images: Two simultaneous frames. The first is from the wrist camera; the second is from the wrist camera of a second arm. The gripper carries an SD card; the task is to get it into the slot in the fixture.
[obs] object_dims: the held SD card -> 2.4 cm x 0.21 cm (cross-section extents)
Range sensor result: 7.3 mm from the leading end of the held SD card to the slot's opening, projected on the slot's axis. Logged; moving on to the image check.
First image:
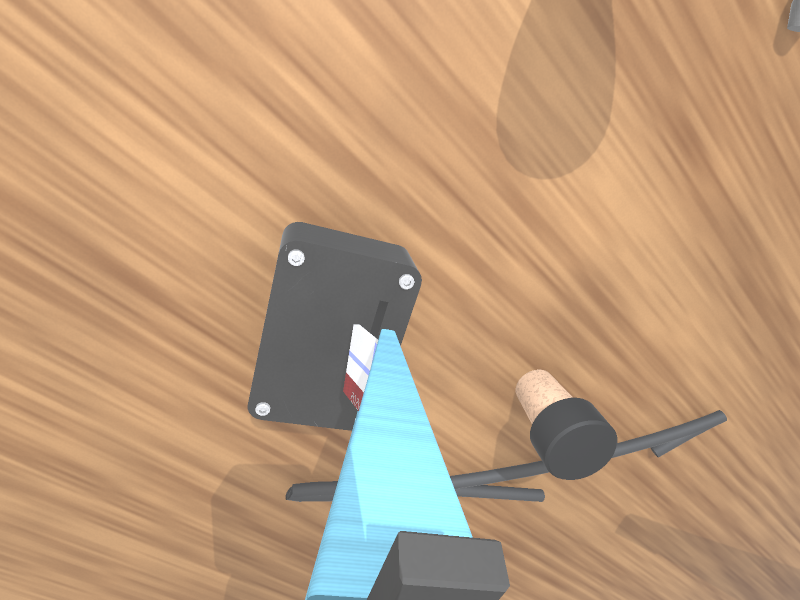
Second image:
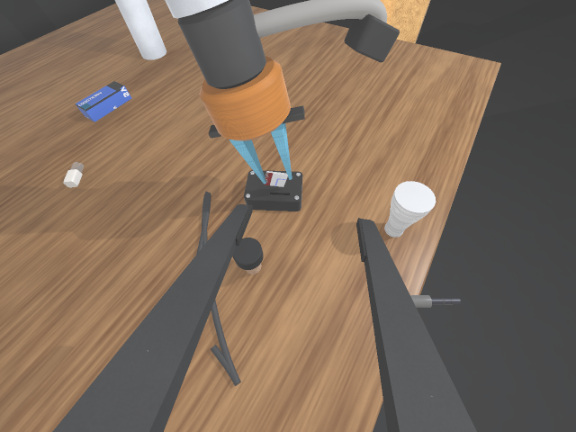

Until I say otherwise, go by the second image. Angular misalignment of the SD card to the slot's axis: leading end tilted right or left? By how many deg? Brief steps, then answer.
Leading end at (273, 185)
30 mm back along its center line: (277, 173)
If it were straight, that would be at (271, 168)
The difference has a component of 5.0 px right
At about 0.9 px/mm, that's 5.0 / 0.9 = 5.6 mm
Its rear end leans asin(5.6 / 30) = 11° that way, so its leading end points left
Answer: 11° left
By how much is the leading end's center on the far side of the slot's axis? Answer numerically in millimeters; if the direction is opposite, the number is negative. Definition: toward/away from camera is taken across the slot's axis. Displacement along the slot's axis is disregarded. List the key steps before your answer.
The second image: leading end at (273, 185), slot at (279, 193)
The first image: leading end at (351, 358), slot at (374, 332)
Let g be the gap along the axis, d the offset away from the second image's camera, and s the offset to the right in the second image
s ≈ -5.9 mm
In the second image it looks 11.0 mm out along the axis: 0.61 g + 0.8 d + 0.01 s = 11.0
In the first image it looks -9.7 mm across the axis (right is positive): -0.96 d + 0.29 s = -9.7
Solving: g = 7.2 mm, d = 8.3 mm
Answer: 8.3
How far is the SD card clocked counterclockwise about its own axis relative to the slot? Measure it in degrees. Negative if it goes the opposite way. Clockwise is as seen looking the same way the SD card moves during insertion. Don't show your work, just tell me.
3
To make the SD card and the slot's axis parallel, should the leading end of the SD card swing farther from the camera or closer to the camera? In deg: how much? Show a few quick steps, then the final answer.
Leading end at (273, 185)
30 mm back along its center line: (277, 173)
If it were straight, that would be at (271, 168)
The difference has a component of 5.1 px closer to the camera
At about 0.67 px/mm, that's 5.1 / 0.67 = 7.6 mm
Its rear end leans asin(7.6 / 30) = 15° that way, so its leading end points farther from the camera
Answer: 15° closer
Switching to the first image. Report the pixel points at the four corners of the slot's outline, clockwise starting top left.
(379, 300), (388, 302), (369, 363), (361, 361)
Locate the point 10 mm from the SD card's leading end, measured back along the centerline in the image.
(361, 369)
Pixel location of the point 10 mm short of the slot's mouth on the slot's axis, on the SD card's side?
(377, 347)
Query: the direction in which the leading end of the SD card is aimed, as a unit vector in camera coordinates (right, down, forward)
[-0.43, -0.24, 0.87]
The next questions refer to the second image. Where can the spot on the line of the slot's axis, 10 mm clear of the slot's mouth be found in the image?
(279, 188)
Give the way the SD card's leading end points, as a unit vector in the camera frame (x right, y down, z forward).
[-0.18, 0.31, 0.93]
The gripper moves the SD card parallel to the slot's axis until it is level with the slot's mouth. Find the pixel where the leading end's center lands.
(274, 189)
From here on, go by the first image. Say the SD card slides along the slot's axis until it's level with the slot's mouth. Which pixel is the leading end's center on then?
(349, 347)
